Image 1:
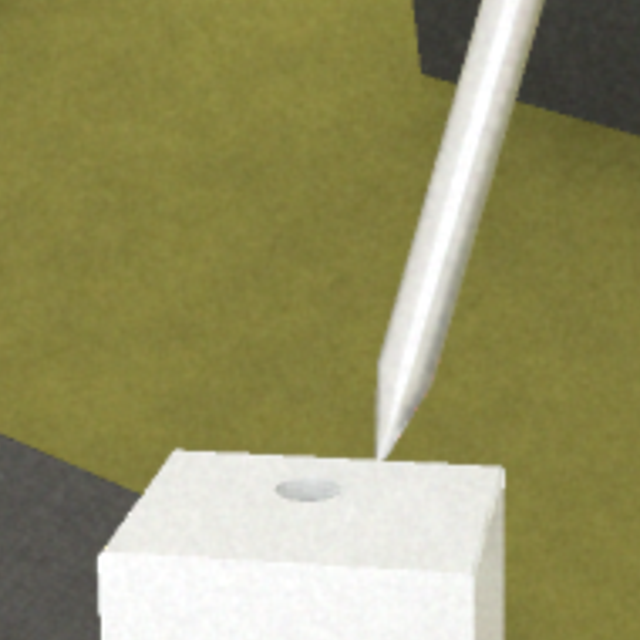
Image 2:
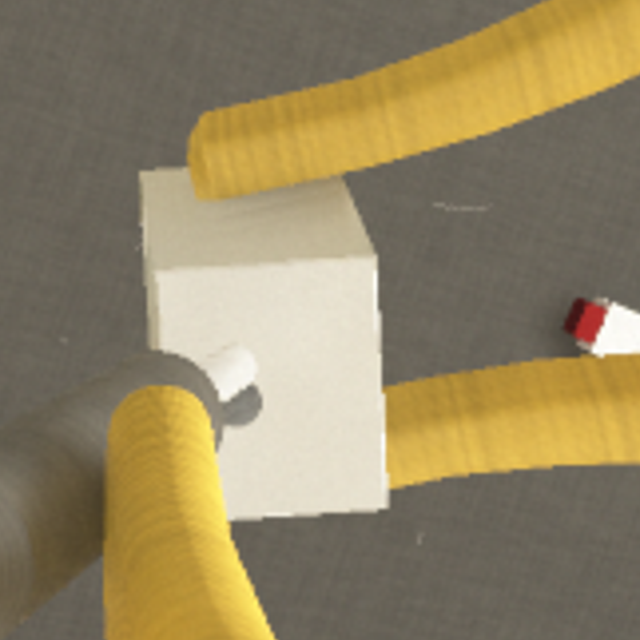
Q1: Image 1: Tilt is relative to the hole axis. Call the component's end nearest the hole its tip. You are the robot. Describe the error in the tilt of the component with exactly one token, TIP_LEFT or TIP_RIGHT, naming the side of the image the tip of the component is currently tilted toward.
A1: TIP_LEFT
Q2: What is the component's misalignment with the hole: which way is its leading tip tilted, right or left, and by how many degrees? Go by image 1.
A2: Left, 17 degrees
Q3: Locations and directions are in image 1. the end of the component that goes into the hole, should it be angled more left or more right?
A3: right
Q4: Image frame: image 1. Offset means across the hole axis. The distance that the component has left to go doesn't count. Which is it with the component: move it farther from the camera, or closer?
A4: Move it farther from the camera, 2 mm.
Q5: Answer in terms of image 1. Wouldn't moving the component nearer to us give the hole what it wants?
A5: No
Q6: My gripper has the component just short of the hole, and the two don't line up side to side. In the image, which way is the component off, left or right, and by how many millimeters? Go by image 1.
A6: Right, 5 mm
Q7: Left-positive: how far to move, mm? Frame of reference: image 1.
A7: 5 mm
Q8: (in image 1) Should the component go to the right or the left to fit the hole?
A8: It should go to the left.
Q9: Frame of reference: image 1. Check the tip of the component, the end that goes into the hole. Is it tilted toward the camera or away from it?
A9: Toward the camera
